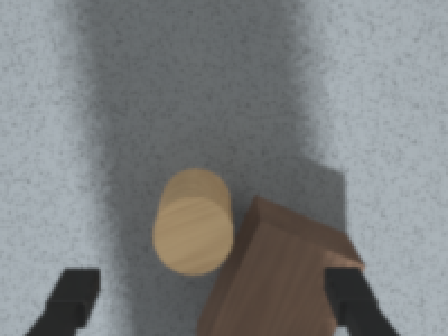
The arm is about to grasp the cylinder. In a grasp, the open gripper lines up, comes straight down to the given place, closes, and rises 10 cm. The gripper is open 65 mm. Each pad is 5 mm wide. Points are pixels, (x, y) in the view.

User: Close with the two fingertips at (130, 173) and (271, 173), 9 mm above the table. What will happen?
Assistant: A finger catches its edge, and pushes it aside.
